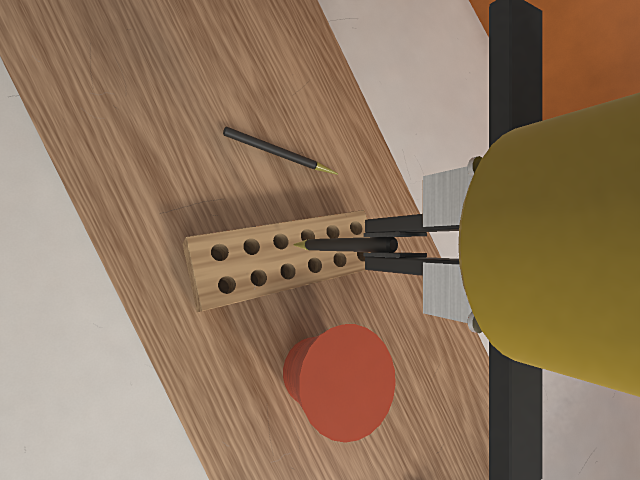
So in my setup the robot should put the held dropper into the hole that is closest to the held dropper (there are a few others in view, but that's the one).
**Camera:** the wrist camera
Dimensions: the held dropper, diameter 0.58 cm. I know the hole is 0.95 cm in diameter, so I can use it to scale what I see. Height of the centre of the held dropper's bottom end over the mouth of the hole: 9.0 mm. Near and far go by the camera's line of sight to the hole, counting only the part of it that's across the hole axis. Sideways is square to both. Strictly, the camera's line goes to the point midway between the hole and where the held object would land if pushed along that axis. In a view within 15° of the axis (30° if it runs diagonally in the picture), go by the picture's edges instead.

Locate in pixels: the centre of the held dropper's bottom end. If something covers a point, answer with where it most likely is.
(294, 244)

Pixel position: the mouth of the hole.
(280, 241)

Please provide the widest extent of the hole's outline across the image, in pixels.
16 px

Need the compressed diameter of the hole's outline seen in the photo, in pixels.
15 px

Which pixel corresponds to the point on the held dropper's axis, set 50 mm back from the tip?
(343, 244)

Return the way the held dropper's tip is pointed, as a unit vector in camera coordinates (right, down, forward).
[-0.49, 0.00, 0.87]

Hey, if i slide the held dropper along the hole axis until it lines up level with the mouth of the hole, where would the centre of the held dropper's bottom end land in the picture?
(288, 247)

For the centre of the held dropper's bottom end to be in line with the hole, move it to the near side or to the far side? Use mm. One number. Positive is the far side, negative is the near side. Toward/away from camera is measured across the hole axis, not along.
-2.2

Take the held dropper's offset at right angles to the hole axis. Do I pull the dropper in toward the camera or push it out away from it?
Pull it in toward the camera, 2.2 mm.

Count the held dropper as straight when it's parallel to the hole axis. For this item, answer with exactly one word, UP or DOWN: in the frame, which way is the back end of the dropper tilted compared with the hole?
DOWN

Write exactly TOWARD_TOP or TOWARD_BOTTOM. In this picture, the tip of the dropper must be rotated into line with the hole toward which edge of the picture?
TOWARD_BOTTOM
